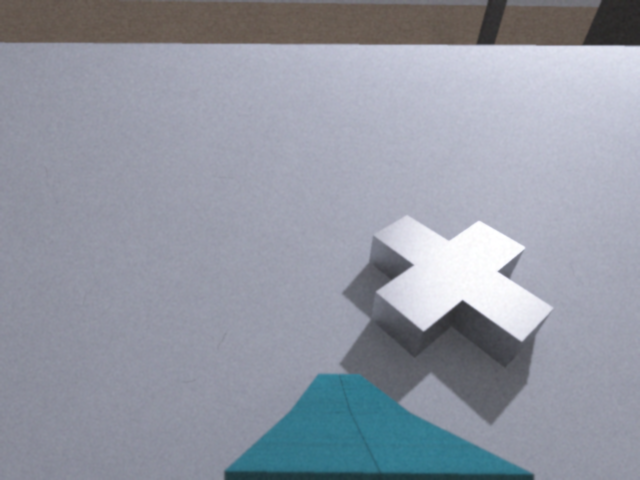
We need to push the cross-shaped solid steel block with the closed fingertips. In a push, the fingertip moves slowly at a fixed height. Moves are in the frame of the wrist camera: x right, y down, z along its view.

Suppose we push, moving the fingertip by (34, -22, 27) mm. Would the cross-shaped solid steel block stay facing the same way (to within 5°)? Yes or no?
Yes

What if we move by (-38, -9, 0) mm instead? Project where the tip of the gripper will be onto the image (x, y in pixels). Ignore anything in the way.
(229, 361)
